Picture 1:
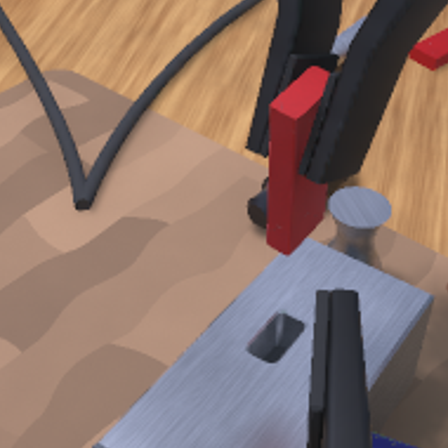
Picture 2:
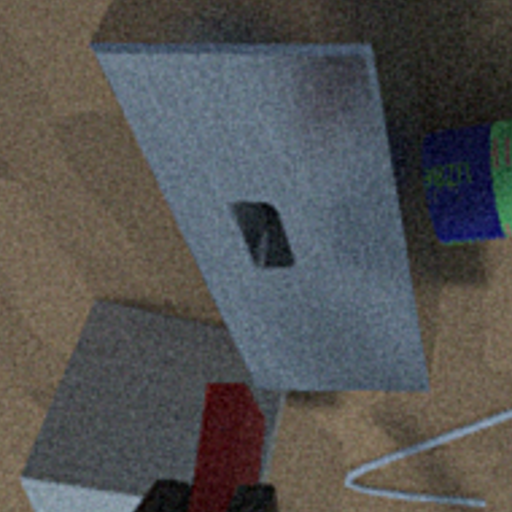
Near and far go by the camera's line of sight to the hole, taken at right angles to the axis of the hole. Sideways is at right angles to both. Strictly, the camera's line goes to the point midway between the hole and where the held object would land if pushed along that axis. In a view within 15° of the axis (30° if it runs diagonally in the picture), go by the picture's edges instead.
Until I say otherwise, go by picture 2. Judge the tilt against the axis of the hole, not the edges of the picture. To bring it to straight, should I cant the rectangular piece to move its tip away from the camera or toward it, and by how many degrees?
Tip away from the camera, 7°
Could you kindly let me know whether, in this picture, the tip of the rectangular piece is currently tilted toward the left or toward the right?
The tip is tilted toward the left.
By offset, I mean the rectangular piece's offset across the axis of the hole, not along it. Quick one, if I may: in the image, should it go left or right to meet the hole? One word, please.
left
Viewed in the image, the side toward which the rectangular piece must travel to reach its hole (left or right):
Left
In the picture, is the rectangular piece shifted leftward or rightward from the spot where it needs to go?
It's shifted rightward.
